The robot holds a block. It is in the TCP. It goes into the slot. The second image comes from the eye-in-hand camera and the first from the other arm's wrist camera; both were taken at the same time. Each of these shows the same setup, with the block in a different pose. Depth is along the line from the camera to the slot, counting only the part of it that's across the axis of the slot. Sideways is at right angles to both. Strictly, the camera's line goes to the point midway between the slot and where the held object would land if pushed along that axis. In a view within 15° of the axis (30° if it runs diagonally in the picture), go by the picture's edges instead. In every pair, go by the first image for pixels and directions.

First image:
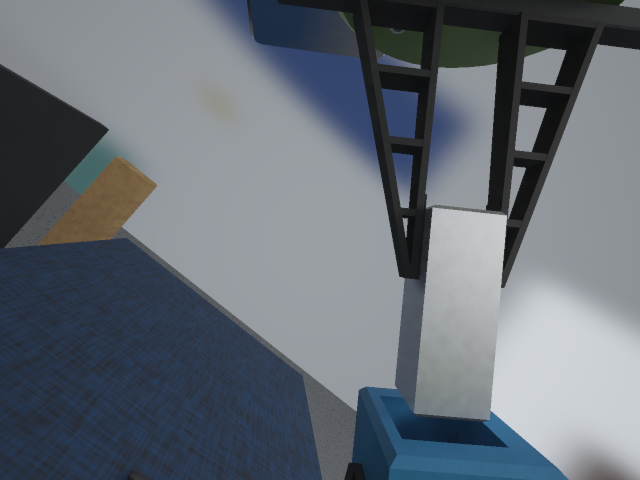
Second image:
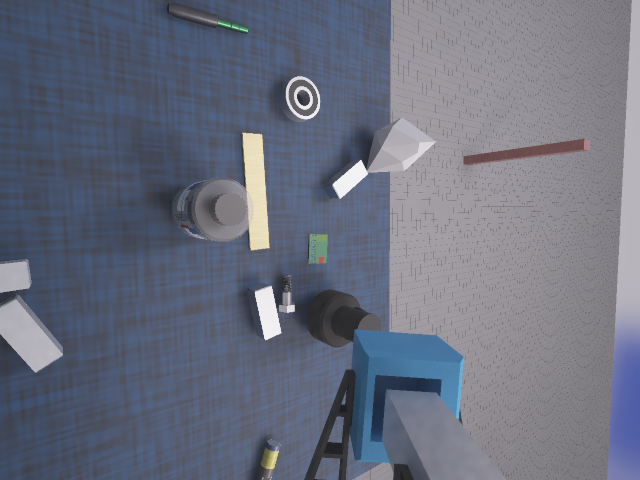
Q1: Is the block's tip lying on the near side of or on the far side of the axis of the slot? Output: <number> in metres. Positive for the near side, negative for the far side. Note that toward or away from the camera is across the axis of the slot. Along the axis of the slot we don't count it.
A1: 0.0000
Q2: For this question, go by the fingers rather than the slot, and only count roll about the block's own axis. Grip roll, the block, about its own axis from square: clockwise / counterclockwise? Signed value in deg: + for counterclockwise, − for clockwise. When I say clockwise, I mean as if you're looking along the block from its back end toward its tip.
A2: 0
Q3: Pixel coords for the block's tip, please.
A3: [437, 404]
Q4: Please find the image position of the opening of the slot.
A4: [436, 418]

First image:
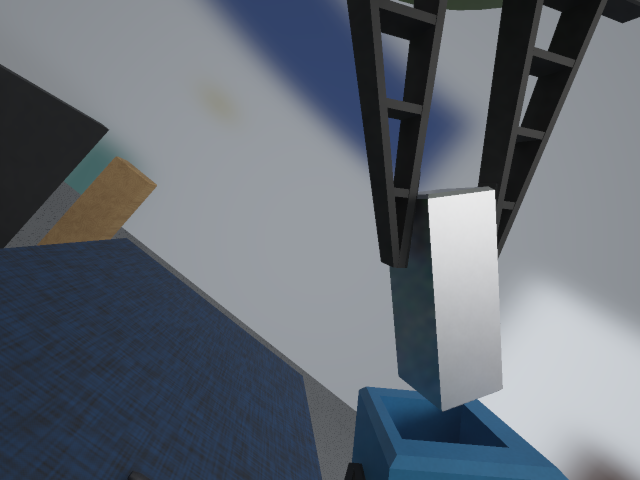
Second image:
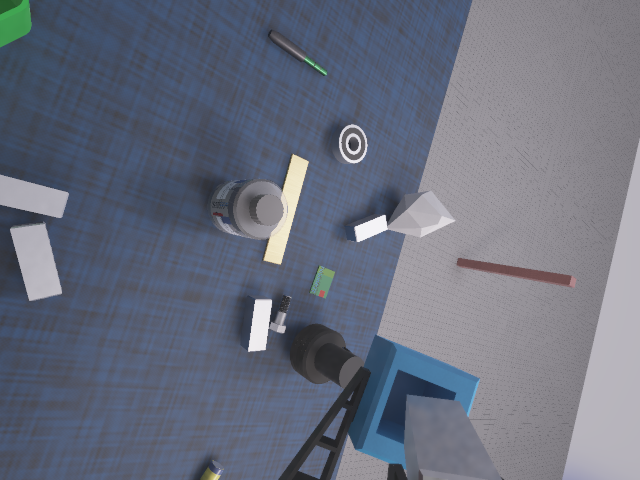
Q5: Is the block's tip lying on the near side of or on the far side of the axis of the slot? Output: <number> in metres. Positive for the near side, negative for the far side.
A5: -0.0010
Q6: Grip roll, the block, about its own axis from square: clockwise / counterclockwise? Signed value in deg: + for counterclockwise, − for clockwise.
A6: 1
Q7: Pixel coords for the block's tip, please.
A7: [447, 385]
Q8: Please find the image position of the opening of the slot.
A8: [436, 418]

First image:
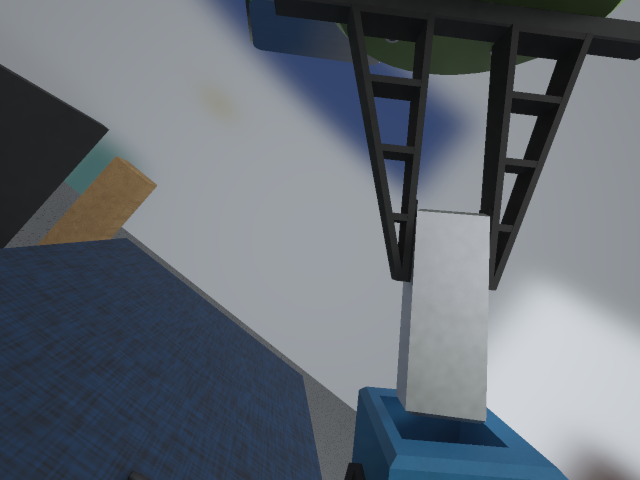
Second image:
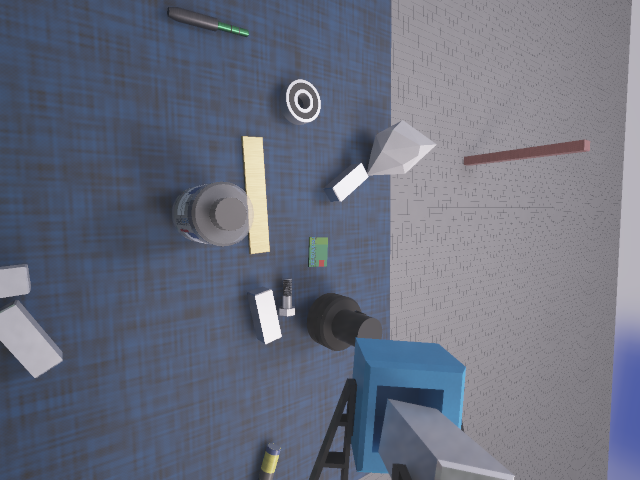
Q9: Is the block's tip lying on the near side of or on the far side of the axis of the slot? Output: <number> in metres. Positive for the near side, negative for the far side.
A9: 0.0018
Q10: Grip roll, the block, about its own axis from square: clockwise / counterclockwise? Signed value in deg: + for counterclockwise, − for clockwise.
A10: -8
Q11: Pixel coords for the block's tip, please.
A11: [436, 410]
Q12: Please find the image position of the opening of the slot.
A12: [436, 418]

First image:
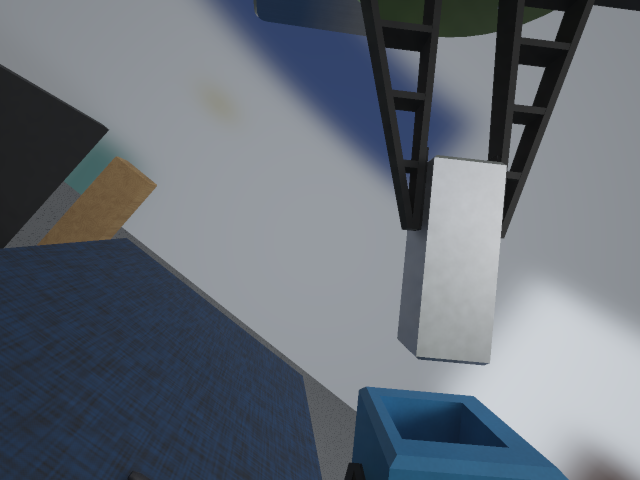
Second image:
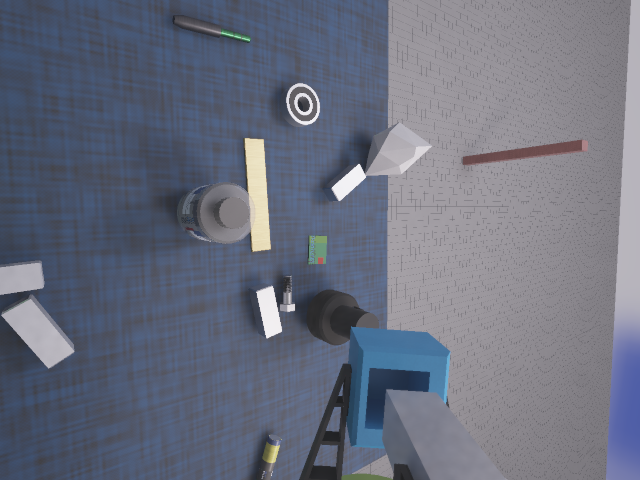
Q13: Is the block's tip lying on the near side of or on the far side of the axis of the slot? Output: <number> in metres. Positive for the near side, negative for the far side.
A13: -0.0019
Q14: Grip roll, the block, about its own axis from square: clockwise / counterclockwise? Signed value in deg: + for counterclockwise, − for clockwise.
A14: 0
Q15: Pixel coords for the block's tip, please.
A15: [439, 353]
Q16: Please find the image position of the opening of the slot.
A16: [436, 418]

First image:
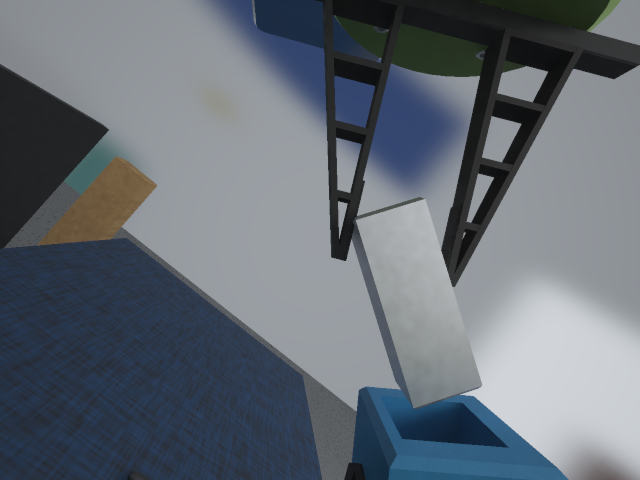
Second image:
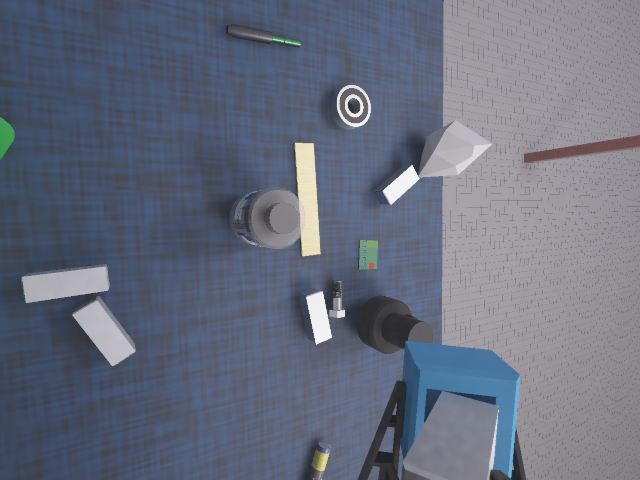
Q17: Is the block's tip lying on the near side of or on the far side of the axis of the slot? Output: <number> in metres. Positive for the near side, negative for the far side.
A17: -0.0047
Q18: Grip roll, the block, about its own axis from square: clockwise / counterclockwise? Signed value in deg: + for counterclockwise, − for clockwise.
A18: 0
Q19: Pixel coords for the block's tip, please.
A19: [436, 386]
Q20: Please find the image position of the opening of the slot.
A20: [436, 418]
